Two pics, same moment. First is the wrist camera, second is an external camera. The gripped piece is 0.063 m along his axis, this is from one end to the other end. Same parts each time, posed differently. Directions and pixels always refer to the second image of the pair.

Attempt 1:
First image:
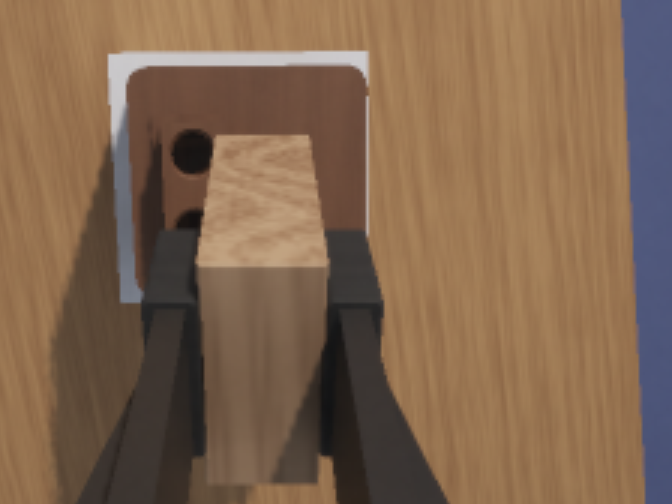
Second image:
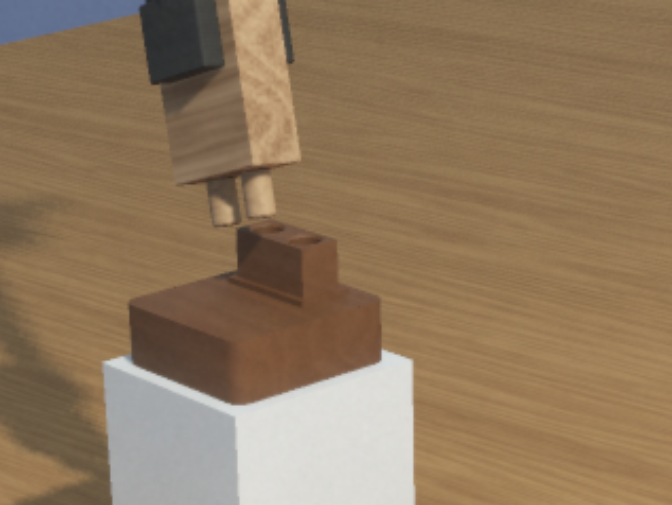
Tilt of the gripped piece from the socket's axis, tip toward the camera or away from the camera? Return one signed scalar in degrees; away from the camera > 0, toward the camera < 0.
-19.2

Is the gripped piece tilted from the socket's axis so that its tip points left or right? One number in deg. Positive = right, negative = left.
+6.2

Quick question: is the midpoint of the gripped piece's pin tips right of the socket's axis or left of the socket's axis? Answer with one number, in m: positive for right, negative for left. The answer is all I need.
-0.0115

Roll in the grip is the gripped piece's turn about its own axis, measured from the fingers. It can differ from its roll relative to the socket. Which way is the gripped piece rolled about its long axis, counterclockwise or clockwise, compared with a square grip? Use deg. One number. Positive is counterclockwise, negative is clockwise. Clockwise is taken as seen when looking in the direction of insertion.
0.0

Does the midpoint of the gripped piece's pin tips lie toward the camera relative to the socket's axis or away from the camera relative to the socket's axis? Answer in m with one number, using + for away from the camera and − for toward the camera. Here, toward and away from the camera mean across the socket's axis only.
-0.0072

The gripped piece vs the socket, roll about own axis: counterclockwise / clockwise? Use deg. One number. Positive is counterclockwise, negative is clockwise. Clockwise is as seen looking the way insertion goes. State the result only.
0.0
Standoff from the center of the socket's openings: 0.0060 m

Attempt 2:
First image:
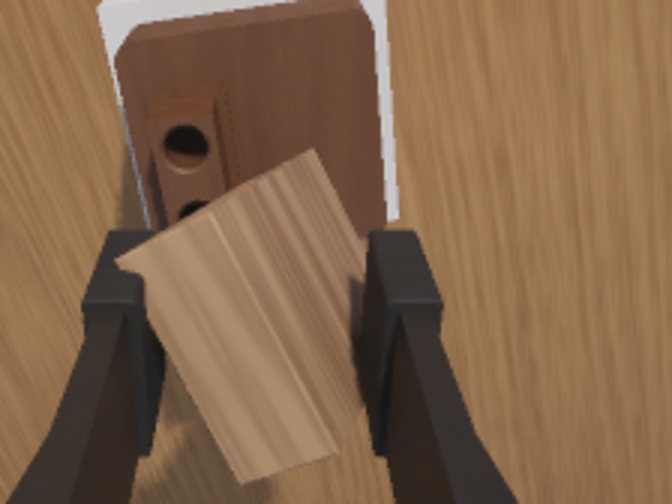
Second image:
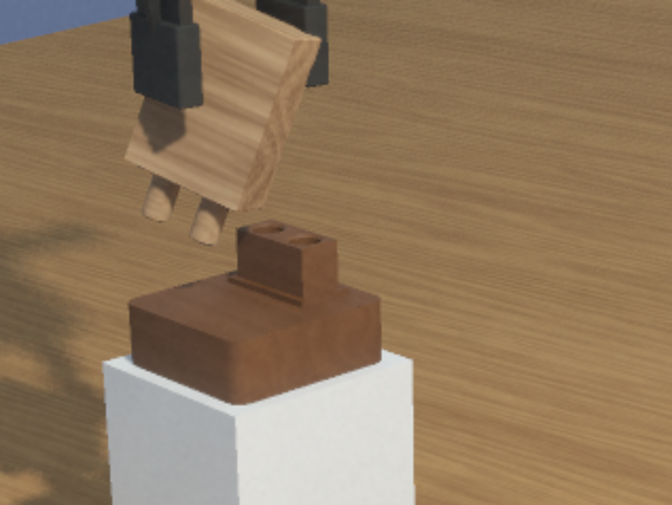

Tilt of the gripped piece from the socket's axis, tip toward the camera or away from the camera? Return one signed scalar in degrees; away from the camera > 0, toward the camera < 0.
-1.5

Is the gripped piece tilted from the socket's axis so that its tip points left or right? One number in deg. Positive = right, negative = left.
-21.0

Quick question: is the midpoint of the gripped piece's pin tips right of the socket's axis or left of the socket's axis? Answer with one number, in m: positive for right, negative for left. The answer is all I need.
-0.0300

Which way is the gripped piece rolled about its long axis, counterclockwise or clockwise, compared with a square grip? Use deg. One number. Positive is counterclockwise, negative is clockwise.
+29.3

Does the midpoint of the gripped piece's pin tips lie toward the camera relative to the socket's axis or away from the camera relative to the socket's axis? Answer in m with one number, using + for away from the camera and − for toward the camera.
-0.0070

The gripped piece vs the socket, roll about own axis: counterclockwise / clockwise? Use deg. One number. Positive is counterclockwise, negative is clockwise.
+22.8
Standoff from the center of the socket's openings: 0.0047 m

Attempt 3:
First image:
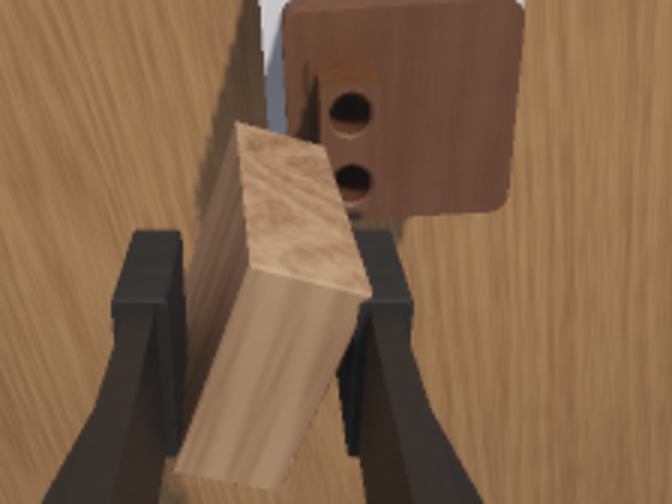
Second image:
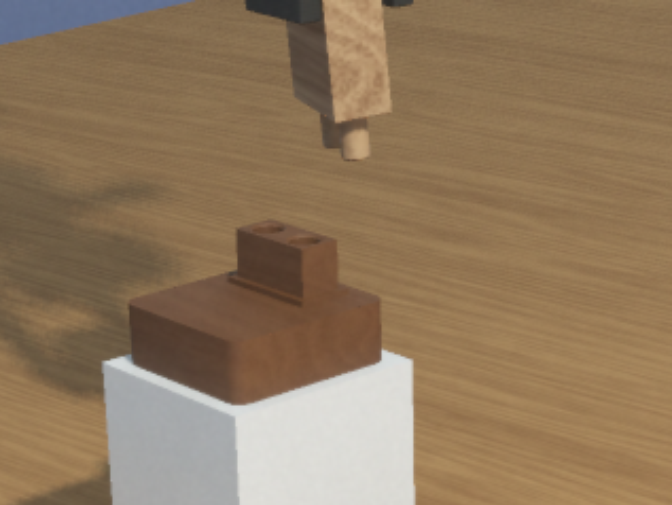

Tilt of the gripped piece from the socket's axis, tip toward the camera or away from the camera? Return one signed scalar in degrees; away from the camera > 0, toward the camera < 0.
+0.2

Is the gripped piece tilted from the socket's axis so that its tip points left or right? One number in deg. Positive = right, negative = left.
+4.3

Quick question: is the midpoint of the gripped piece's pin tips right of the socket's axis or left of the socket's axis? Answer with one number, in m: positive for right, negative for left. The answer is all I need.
+0.0179

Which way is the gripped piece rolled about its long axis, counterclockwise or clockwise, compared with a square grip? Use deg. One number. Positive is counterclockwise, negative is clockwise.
-18.2

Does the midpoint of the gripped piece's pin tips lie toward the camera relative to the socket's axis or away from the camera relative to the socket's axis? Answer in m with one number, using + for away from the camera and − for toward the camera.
+0.0147

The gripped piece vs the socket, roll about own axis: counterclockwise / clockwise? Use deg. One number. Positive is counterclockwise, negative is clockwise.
-21.9
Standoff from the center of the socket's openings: 0.0193 m
